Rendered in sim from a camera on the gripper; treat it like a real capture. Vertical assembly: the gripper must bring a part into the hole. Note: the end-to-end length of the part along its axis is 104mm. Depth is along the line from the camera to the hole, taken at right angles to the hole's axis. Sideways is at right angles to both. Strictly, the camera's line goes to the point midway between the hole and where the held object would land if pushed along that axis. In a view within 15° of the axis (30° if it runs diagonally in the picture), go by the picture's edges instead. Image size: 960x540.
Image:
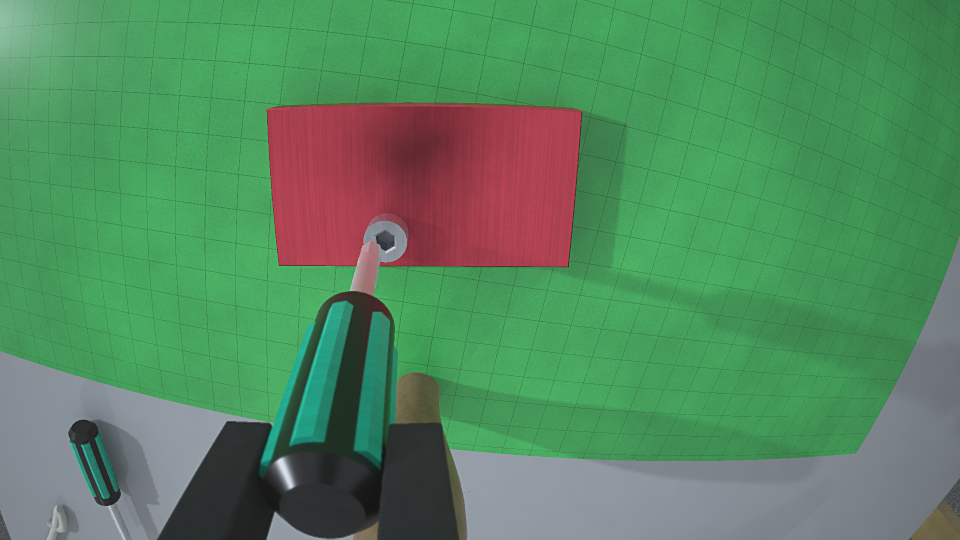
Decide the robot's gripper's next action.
Swing the part's rear end 2° left, pivoting on its tip. Roll it 2° clockwise, as seen from its rear end. Move the part 3 mm right. Then guide it straight in.
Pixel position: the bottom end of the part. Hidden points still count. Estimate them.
[371, 249]
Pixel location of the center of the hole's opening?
[385, 241]
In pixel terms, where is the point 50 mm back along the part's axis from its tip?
[355, 327]
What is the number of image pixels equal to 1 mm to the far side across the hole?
2.8
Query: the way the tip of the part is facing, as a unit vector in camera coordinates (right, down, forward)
[-0.12, -0.38, 0.92]
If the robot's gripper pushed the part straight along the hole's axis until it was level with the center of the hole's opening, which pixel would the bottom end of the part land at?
[375, 238]
